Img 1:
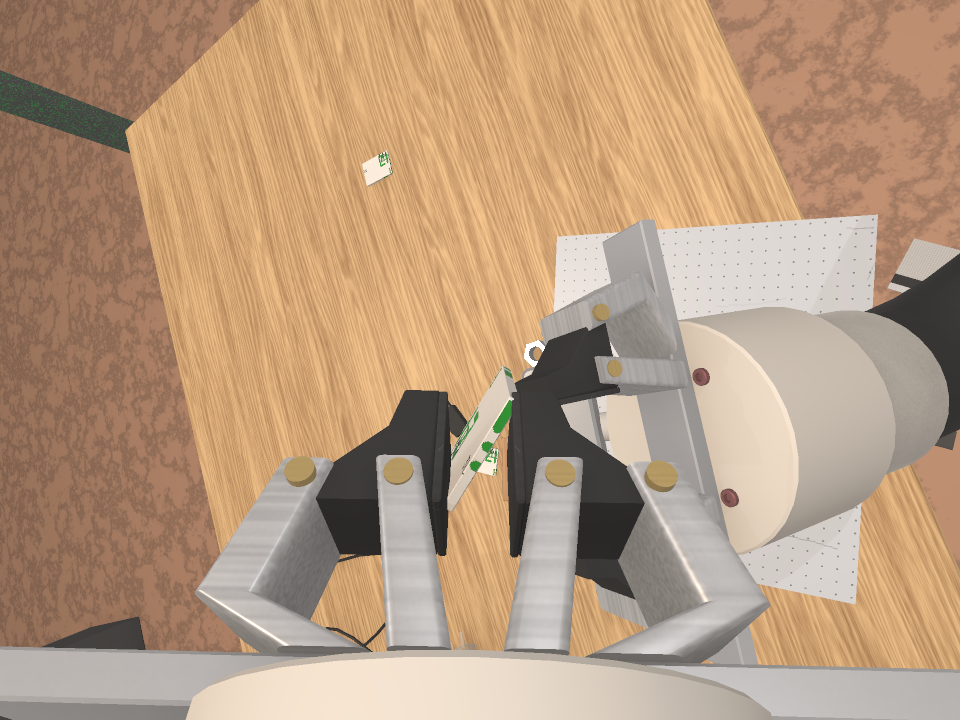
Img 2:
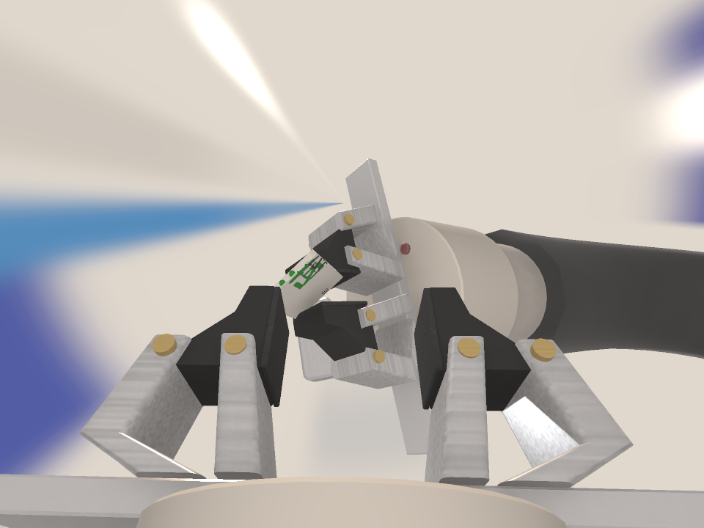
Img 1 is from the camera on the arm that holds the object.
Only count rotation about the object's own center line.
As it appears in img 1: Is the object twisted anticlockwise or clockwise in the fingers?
Clockwise
